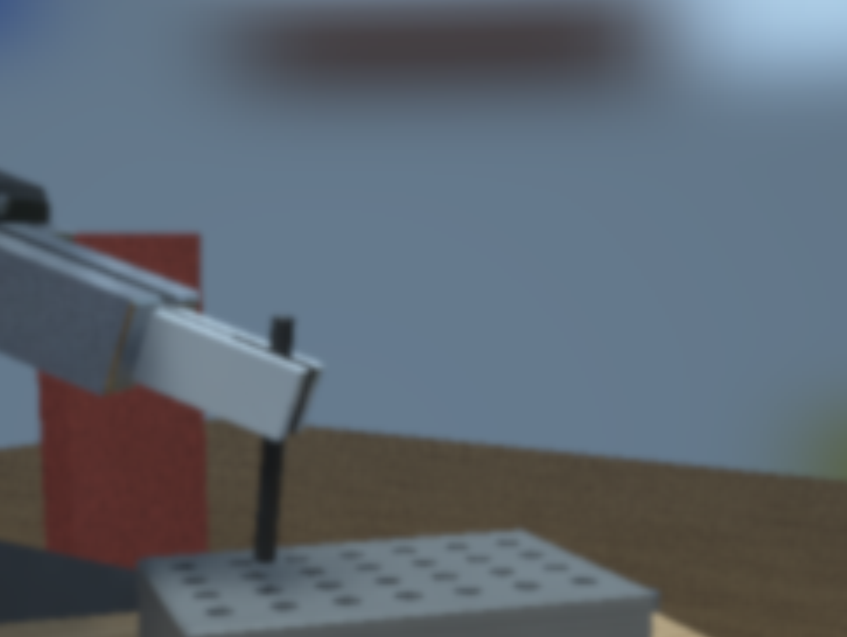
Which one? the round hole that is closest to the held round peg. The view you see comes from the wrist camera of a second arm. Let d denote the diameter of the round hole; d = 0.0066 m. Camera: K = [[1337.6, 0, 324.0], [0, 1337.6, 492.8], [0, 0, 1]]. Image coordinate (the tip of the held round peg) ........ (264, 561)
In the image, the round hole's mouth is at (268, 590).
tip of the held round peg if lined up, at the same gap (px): (267, 561)
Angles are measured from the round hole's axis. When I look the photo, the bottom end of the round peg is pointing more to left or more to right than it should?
left
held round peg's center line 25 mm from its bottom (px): (272, 453)
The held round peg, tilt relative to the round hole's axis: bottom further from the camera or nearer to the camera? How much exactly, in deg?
1.5 degrees further
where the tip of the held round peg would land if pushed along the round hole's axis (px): (264, 590)
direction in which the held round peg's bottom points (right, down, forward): [-0.09, 0.98, 0.20]
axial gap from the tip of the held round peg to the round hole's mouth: 6.9 mm
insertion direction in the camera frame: [0.01, 0.98, 0.18]
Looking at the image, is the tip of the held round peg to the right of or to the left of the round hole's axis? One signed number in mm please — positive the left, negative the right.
0.9
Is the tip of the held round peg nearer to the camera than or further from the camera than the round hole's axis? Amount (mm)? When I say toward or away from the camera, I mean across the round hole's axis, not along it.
Hard to tell from this view: somewhere between 5.0 mm nearer and 9.0 mm further. I'd look again from closer, or from another side.
